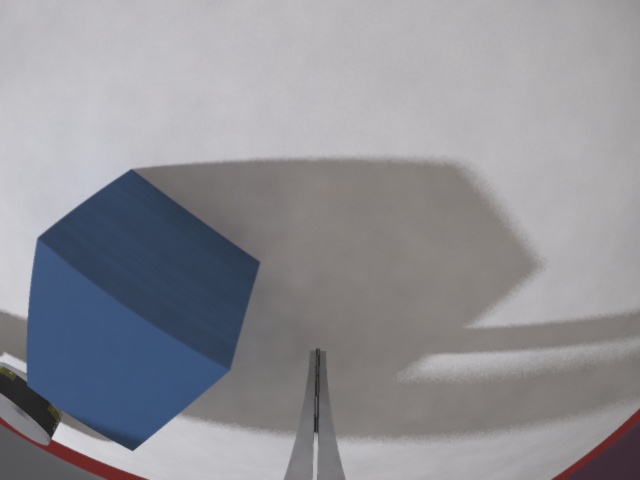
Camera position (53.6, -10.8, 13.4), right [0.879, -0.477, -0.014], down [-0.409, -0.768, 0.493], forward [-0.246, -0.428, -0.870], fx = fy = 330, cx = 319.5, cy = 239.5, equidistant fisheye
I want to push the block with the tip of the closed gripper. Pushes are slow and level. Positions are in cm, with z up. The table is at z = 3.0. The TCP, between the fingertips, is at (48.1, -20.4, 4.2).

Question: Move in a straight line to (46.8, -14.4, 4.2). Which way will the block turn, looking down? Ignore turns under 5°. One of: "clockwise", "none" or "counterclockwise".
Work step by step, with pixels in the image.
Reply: The push goes from (317, 360) to (203, 269).
In the image, it goes mostly left.
The center of mass is at (121, 335). Projected to the push's height, it's at (134, 313).
The push's line passes above the center of mass.
Pushing left, above the center of mass, turns it counterclockwise.
Answer: counterclockwise

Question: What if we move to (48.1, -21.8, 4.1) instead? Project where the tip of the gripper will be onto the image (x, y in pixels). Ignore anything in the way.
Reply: (332, 375)
